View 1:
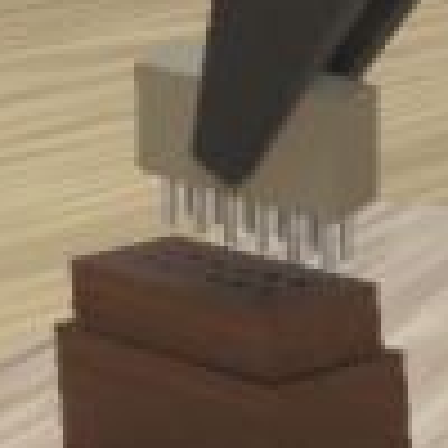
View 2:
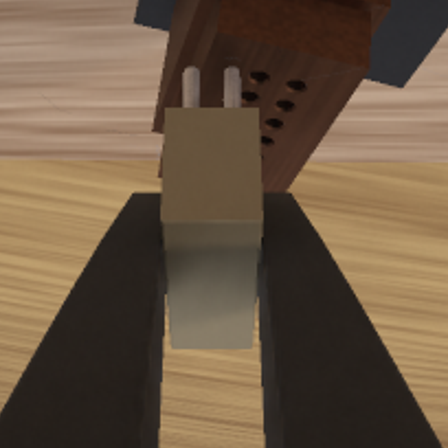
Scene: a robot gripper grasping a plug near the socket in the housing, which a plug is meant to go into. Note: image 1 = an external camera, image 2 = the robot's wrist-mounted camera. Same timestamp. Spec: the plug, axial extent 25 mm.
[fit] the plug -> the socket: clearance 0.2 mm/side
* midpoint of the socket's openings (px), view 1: (217,270)
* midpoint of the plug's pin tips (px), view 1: (256,240)
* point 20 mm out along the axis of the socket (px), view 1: (207,128)
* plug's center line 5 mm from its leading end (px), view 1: (256,206)
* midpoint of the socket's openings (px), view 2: (251,129)
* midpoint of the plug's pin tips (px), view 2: (211,135)
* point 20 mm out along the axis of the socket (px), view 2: (237,257)
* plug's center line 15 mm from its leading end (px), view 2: (211,226)
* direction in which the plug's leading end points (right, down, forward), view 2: [0.00, -0.79, 0.62]
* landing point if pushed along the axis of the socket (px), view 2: (214,114)
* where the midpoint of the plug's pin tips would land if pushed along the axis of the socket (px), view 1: (258,265)
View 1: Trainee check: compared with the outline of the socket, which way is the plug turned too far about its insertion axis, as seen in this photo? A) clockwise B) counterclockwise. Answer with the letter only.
B
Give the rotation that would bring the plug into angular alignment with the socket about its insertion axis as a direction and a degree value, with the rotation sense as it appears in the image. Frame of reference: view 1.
clockwise 14 deg
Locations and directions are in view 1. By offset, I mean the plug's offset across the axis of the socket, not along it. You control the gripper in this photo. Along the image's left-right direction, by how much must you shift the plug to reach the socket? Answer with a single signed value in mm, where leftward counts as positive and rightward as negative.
+5.6 mm
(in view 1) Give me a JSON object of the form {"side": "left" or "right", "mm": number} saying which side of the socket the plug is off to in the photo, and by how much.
{"side": "right", "mm": 5.6}
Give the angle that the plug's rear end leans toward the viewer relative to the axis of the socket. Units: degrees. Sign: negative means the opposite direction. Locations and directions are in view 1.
10
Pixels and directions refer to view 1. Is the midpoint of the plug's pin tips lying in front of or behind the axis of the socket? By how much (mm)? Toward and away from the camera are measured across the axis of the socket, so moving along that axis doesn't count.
2.6 mm behind
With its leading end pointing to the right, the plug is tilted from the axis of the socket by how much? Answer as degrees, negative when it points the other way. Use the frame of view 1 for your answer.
-3
